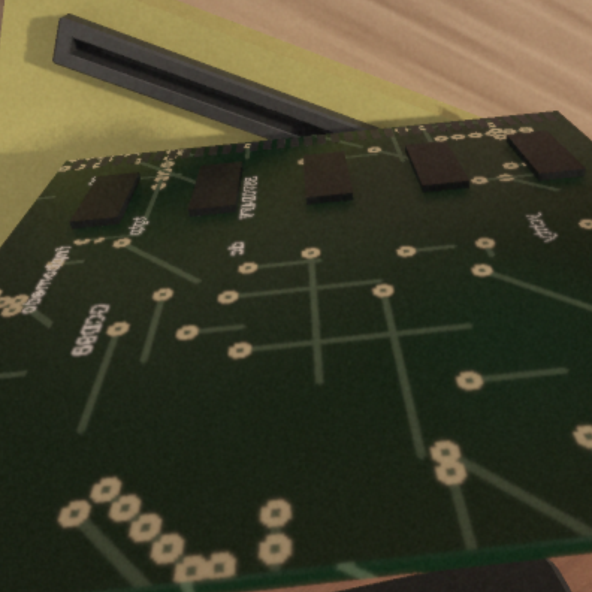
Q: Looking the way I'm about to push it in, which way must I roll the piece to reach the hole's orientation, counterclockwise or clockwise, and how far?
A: Clockwise, 25°.
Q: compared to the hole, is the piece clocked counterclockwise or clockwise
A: counterclockwise
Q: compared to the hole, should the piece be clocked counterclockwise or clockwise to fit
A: clockwise
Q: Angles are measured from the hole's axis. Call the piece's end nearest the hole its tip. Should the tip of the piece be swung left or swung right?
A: It should be swung right.
